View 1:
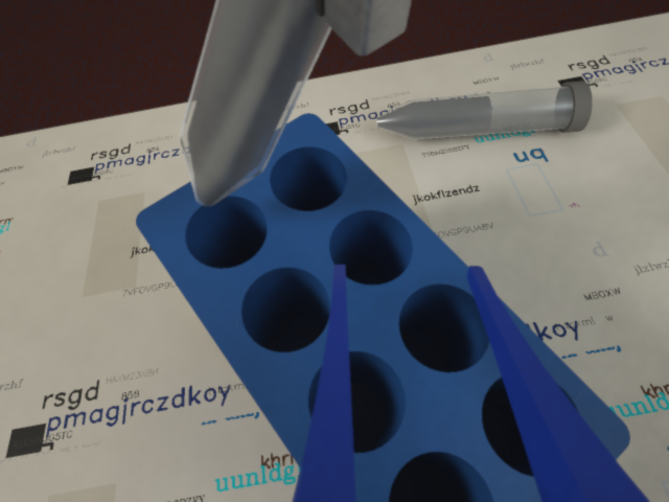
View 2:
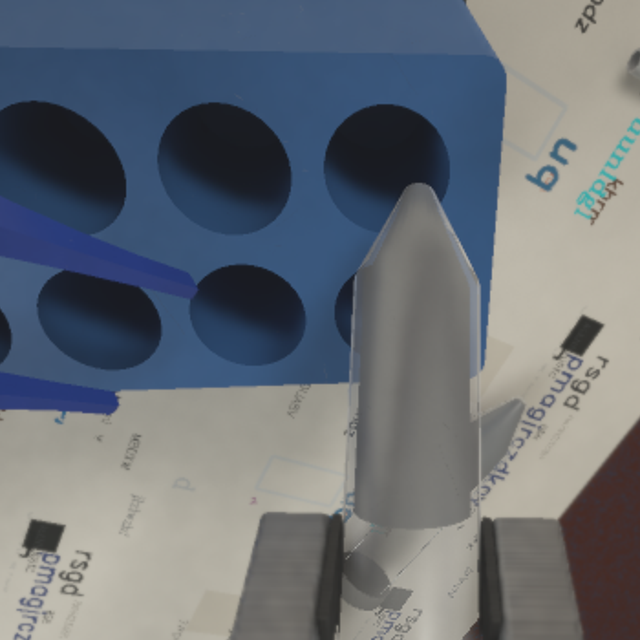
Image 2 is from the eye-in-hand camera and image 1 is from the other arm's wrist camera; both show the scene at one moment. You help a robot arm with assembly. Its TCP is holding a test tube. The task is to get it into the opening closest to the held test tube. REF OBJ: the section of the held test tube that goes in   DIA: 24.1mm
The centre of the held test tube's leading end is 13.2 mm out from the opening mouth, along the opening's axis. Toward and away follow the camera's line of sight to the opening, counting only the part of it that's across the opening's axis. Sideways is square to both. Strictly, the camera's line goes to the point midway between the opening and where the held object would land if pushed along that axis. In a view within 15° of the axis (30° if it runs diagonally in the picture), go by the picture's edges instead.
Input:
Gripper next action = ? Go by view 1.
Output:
Tilt the test tube's tail end 30 degrees left, pivoting on its tip. Shift the test tube 0.0016 m right and 0.0053 m towards the camera. Then slide it straight in.

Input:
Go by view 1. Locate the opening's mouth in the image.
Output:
(226, 230)

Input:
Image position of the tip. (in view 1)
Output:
(205, 199)

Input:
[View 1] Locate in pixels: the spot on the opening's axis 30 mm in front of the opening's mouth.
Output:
(202, 178)

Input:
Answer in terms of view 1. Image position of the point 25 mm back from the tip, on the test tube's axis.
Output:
(228, 137)

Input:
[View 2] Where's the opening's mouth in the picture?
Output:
(387, 172)

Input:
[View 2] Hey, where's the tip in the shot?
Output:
(419, 193)

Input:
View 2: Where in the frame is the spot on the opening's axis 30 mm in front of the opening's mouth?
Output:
(397, 232)

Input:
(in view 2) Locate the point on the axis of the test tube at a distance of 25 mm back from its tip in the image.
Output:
(416, 302)

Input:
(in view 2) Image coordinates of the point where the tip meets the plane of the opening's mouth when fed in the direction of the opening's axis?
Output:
(413, 169)

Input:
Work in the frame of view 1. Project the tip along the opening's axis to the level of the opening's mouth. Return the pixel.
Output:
(215, 220)
